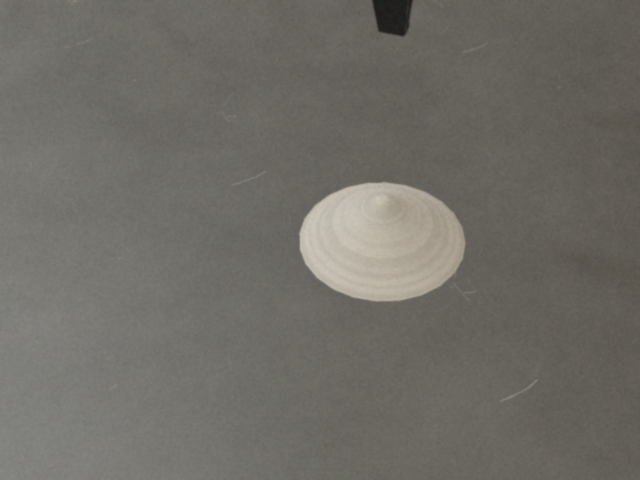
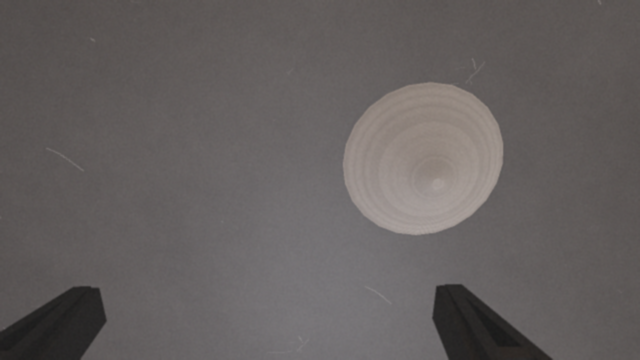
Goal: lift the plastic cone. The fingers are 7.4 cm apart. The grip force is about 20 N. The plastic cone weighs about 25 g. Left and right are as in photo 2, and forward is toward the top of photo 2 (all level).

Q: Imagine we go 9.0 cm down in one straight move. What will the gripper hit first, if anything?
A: The plastic cone
